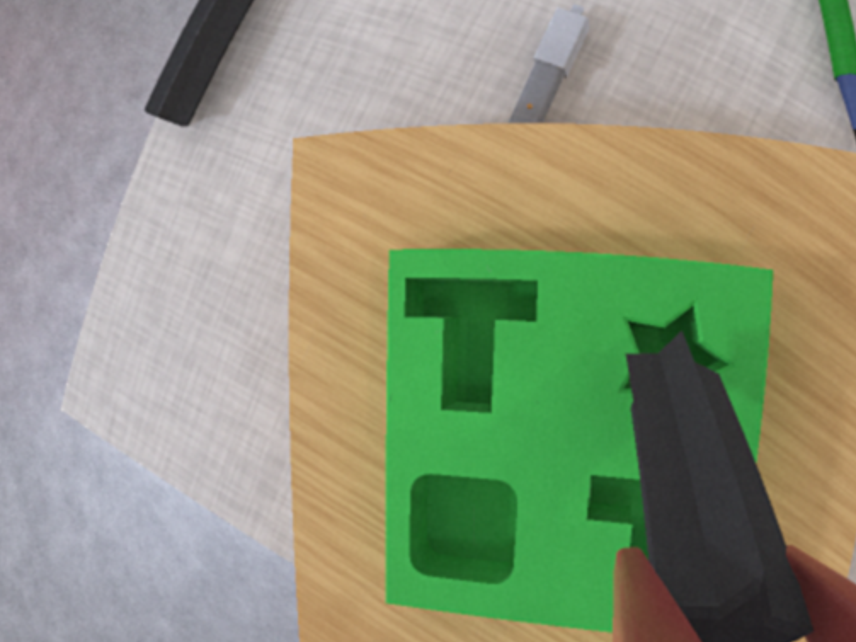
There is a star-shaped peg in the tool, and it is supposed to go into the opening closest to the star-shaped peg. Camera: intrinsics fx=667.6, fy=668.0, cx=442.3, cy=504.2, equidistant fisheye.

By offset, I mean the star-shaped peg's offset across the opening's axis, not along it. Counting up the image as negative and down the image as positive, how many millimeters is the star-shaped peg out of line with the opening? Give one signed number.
+3.3 mm

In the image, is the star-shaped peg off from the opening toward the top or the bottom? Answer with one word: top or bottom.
bottom

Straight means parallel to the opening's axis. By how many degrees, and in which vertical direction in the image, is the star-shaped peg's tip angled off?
20° up

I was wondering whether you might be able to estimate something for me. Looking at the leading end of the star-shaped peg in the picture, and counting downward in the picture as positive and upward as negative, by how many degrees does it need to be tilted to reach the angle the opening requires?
+20°

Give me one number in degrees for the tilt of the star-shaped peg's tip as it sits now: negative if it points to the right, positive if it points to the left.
+4°

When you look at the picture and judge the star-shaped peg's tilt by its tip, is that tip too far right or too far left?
The tip is too far left.

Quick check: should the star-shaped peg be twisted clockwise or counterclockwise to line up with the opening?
clockwise

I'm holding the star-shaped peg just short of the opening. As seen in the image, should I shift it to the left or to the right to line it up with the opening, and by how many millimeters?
To the right, 2.1 mm

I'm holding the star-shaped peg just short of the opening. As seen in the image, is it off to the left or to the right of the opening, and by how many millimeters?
To the left, 2.1 mm
